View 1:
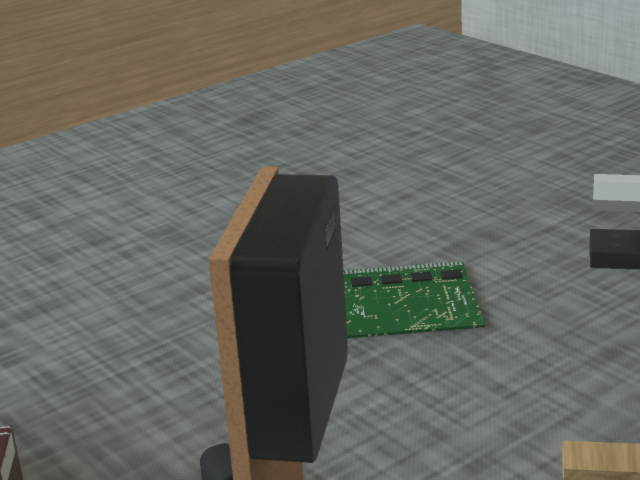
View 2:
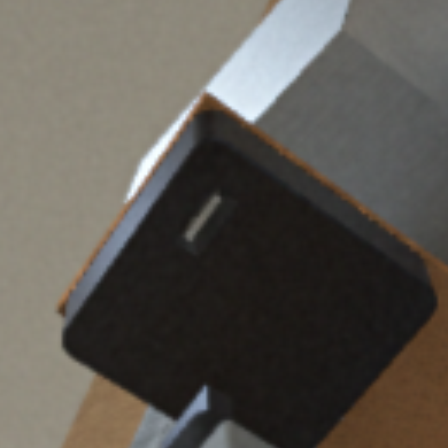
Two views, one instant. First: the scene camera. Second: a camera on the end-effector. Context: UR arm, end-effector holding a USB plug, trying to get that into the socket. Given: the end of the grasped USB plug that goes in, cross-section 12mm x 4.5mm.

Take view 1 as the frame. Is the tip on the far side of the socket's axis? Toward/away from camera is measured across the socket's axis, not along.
no
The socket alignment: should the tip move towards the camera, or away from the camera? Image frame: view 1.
away
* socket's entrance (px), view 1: (330, 228)
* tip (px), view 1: (590, 248)
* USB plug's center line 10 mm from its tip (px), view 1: (633, 249)
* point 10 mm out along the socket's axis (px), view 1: (370, 229)
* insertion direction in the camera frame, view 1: [-0.98, -0.03, 0.19]
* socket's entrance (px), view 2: (206, 222)
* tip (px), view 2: (196, 421)
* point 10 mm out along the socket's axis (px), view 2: (207, 244)
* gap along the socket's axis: 62.7 mm
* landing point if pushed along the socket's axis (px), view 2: (193, 248)
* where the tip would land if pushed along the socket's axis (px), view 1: (326, 240)
